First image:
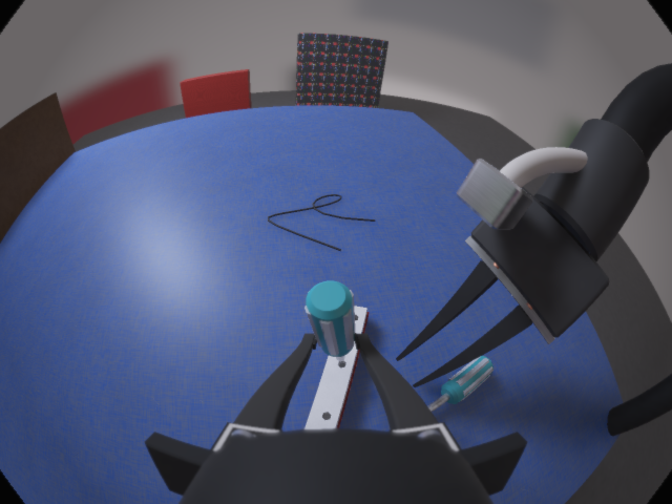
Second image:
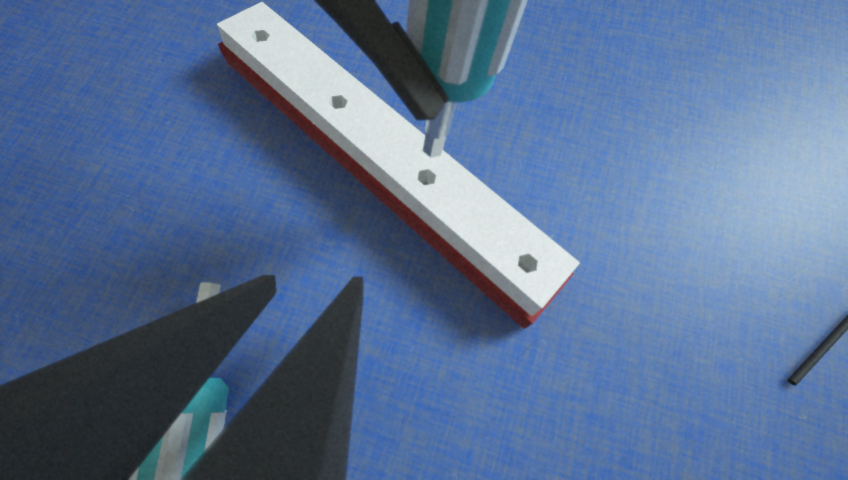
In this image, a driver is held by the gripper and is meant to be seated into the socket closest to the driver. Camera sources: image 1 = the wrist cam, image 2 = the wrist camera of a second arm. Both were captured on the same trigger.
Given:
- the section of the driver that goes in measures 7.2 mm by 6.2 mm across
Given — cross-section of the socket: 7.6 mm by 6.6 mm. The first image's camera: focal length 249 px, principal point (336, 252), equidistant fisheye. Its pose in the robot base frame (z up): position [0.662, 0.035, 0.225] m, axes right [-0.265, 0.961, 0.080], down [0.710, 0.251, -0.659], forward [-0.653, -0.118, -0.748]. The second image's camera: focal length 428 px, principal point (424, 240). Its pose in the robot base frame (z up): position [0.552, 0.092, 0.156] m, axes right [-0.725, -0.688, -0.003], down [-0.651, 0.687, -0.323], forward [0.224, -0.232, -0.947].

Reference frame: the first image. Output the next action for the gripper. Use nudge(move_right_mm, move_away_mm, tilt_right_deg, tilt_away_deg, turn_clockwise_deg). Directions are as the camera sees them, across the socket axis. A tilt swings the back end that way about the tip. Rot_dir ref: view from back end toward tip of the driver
nudge(0.0, -0.1, 0, 0, 0)
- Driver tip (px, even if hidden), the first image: (340, 358)
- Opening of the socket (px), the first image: (342, 364)
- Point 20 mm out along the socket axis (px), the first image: (340, 356)
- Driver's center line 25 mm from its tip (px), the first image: (338, 346)
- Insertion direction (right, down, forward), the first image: [0.09, 0.69, 0.72]
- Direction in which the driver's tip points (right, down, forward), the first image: [0.09, 0.69, 0.71]
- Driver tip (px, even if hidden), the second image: (432, 150)
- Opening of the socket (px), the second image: (426, 177)
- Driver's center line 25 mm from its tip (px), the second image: (445, 92)
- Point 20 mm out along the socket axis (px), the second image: (434, 141)
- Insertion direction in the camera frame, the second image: [-0.12, 0.44, 0.89]
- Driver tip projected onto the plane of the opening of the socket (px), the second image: (426, 177)
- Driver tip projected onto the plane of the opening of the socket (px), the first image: (342, 364)
